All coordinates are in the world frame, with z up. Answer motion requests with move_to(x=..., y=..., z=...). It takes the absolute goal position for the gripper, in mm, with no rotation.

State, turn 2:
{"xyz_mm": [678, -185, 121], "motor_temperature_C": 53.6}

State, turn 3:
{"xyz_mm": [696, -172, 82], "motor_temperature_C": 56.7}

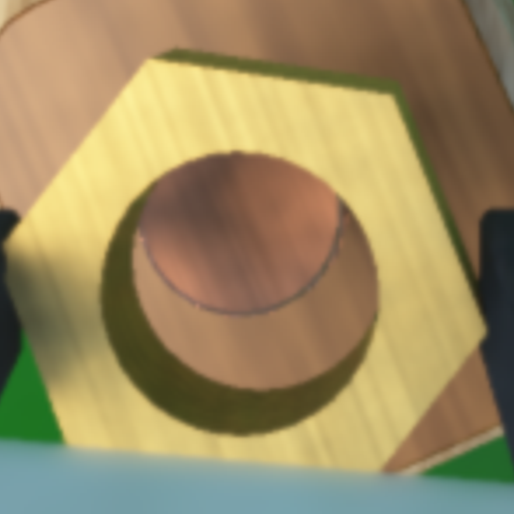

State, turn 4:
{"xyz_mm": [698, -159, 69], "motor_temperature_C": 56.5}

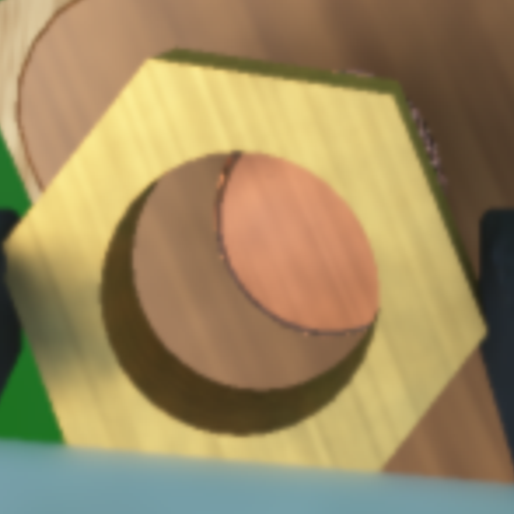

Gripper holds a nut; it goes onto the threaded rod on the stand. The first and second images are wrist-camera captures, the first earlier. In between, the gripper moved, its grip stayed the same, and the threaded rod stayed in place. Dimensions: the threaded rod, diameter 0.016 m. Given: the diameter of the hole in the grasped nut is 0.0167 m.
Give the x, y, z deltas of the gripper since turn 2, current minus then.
[20, 26, -52]
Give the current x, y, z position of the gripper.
[698, -159, 69]
